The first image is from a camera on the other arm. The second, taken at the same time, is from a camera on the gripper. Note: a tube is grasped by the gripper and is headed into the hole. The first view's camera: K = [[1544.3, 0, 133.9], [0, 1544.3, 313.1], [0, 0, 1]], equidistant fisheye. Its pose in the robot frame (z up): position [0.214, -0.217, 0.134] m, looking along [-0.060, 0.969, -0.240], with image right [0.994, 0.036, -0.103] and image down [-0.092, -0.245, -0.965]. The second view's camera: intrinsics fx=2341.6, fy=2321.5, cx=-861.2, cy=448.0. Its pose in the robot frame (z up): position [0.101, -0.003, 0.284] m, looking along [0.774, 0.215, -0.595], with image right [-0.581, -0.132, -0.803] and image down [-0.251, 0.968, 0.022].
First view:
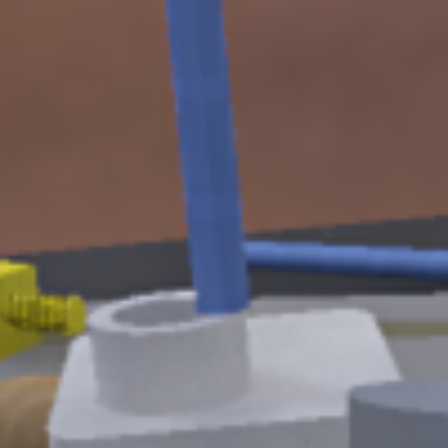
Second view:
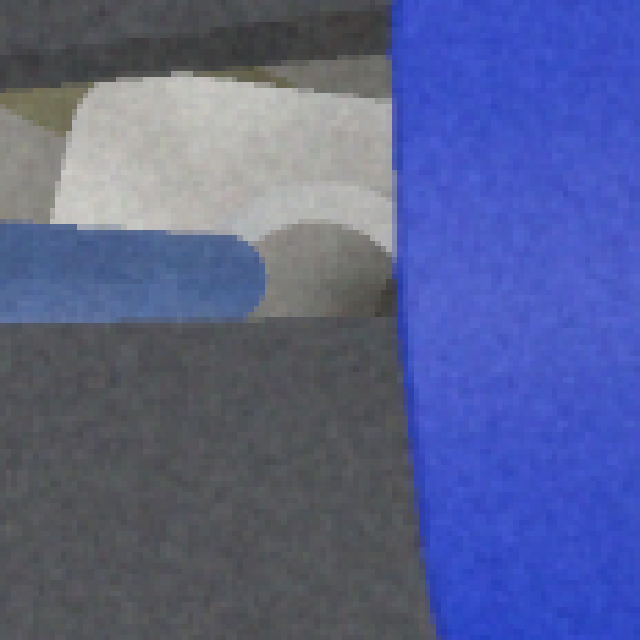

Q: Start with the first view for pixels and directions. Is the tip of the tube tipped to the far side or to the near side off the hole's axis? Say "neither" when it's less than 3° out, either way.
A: neither
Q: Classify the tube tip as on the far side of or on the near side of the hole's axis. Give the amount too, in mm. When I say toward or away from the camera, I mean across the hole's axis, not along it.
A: Near side, 2 mm
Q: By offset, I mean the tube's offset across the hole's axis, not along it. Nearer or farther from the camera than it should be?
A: nearer
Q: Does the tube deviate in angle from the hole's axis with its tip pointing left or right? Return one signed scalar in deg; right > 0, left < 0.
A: 0.0
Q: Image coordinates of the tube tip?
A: (222, 308)
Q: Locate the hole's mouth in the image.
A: (166, 311)
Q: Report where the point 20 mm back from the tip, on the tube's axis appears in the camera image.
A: (210, 180)
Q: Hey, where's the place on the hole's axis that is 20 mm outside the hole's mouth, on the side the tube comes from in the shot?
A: (153, 185)
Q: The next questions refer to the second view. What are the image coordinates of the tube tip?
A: (221, 280)
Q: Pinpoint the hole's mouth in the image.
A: (310, 319)
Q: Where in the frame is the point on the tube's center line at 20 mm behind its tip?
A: (99, 275)
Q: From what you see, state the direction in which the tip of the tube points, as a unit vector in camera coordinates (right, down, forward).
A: [0.80, -0.02, 0.60]
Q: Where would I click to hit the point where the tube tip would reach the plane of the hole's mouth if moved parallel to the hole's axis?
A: (222, 280)
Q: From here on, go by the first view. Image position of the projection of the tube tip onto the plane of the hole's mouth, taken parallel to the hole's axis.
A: (223, 308)
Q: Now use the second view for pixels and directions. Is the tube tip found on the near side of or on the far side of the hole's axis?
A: Far side
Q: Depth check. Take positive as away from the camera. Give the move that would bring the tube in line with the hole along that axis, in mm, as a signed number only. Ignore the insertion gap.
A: -8
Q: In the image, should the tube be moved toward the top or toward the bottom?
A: Bottom
